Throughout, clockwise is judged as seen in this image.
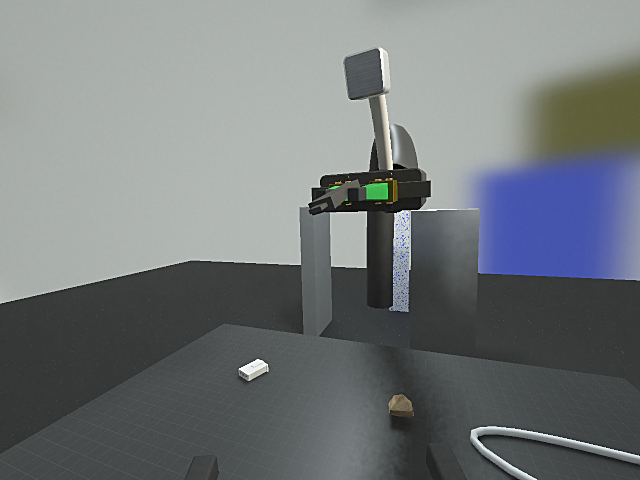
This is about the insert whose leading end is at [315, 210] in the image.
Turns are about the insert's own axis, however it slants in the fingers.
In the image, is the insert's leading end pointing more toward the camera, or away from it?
toward
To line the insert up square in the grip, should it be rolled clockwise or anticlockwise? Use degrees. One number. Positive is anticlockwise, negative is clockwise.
-15
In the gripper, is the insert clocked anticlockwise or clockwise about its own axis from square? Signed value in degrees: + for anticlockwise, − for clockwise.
15
